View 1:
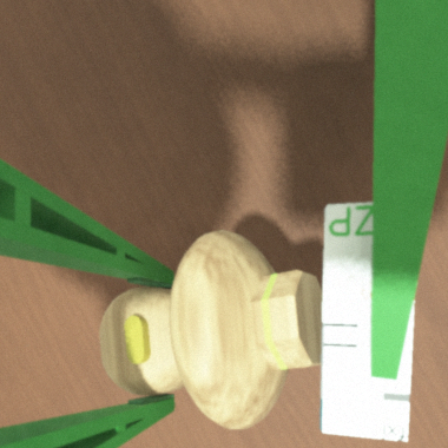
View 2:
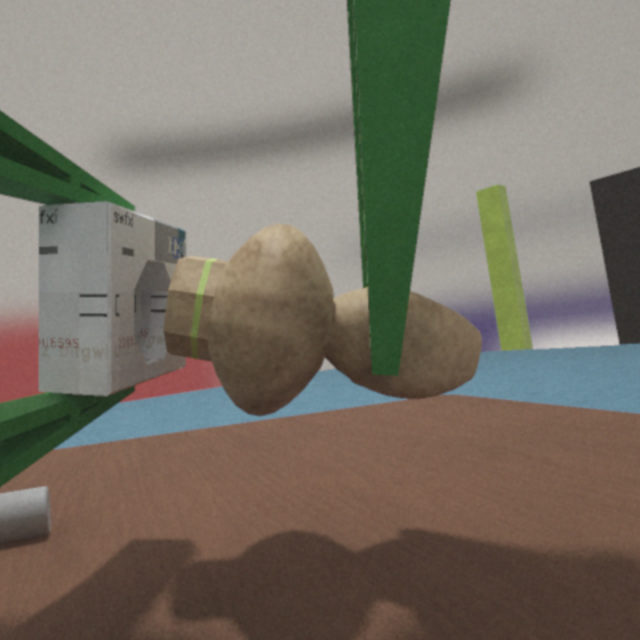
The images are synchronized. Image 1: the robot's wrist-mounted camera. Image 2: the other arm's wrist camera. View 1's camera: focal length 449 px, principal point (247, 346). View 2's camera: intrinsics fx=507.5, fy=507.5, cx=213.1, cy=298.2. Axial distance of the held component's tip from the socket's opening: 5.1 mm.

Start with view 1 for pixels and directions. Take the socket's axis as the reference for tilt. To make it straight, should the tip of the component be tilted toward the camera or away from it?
The tip should be tilted 10° away from the camera.
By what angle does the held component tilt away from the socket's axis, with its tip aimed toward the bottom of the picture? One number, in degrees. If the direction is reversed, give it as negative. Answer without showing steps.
-9
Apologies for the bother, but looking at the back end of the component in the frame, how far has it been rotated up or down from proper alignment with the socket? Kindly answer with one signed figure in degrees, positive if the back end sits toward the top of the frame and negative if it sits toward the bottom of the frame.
-9°
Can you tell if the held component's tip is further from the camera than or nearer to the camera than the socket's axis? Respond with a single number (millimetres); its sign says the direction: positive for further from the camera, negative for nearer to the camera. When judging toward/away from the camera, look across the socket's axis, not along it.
-1.9
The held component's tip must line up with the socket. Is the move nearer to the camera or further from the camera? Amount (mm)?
further, 1.9 mm
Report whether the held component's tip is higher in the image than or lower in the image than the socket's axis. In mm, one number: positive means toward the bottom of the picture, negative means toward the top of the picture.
0.2
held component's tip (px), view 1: (313, 318)
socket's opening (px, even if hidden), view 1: (337, 318)
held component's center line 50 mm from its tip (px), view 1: (148, 341)
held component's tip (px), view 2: (176, 303)
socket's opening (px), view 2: (156, 311)
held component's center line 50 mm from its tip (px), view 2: (400, 339)
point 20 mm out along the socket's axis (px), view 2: (239, 311)
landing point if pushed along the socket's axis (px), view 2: (156, 303)
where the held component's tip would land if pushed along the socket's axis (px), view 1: (336, 318)
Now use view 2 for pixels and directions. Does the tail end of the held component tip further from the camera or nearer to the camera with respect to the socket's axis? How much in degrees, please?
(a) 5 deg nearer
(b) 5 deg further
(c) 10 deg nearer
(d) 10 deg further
d
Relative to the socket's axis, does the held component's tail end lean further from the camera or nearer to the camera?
further
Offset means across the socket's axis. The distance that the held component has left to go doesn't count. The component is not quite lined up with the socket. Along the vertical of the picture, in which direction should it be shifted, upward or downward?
Downward
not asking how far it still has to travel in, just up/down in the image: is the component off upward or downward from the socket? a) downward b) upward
b
